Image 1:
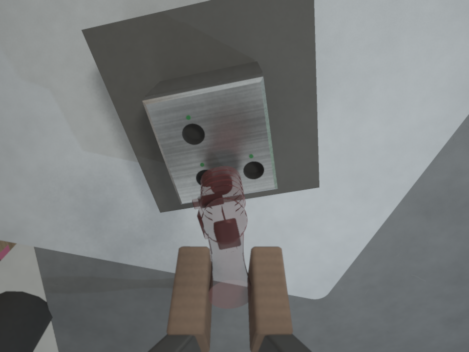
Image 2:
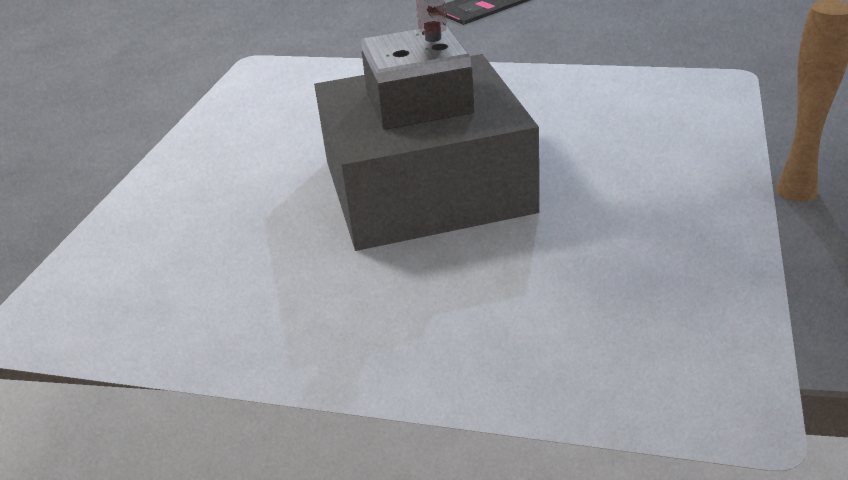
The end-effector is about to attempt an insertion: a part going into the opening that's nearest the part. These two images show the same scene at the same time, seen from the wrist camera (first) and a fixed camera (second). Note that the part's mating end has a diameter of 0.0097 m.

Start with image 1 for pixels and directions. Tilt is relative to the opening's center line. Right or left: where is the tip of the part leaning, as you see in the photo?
left
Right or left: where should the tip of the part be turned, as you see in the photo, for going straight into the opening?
right
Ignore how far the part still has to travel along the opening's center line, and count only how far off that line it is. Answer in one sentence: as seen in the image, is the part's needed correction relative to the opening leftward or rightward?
Its needed correction is leftward.
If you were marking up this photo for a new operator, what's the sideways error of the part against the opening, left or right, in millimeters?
Right, 6.6 mm
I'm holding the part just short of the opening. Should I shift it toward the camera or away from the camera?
I should shift it away from the camera.
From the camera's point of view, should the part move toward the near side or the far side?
Toward the far side.
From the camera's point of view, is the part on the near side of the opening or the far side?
The near side.
